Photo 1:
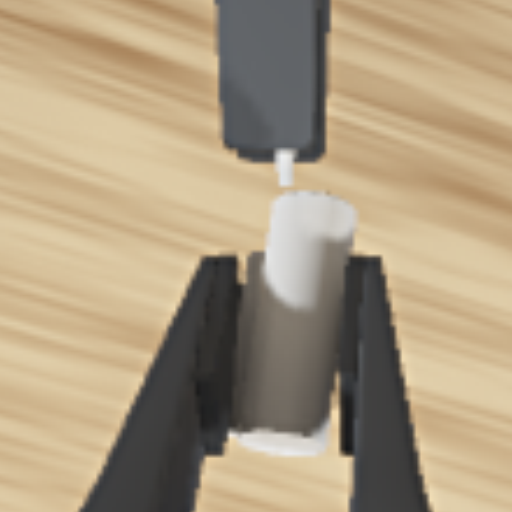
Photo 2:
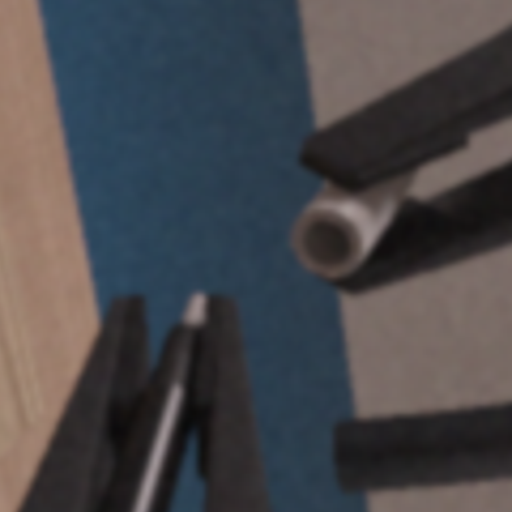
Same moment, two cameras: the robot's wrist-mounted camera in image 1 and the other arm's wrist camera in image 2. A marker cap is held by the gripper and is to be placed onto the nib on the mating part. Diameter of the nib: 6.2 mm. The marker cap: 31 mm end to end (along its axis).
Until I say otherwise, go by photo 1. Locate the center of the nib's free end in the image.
[285, 184]
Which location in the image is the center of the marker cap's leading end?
[315, 208]
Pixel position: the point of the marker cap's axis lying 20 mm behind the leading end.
[294, 357]
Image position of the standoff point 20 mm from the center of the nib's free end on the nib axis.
[283, 325]
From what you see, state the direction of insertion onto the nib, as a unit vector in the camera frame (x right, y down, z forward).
[0.00, -0.99, 0.12]
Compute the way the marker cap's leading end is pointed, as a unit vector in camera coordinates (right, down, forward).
[0.09, -0.93, 0.35]
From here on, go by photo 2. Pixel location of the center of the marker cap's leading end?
[326, 243]
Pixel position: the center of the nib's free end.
[198, 300]
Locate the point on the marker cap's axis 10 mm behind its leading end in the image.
[347, 215]
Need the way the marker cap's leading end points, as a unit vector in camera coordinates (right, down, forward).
[-0.33, 0.48, -0.81]
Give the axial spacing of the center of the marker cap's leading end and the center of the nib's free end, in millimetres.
7.2
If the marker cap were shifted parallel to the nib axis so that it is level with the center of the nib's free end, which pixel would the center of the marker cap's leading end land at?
[322, 271]
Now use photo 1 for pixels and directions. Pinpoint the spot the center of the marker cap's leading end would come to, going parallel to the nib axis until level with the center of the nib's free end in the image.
[316, 153]
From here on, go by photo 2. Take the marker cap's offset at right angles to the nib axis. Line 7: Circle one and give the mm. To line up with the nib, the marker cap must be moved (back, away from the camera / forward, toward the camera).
Back, away from the camera, 9.5 mm
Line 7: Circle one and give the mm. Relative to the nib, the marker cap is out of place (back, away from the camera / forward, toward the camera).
Forward, toward the camera, 9.5 mm
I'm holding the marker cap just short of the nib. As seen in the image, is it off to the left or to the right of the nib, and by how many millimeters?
To the right, 15.7 mm
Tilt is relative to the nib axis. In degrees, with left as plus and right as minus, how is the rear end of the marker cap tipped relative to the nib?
-14°
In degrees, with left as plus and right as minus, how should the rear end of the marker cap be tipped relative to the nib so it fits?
+14°
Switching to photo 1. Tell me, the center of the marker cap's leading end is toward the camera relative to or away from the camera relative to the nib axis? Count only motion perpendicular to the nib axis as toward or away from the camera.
toward
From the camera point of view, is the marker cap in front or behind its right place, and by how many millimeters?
In front, 17.9 mm
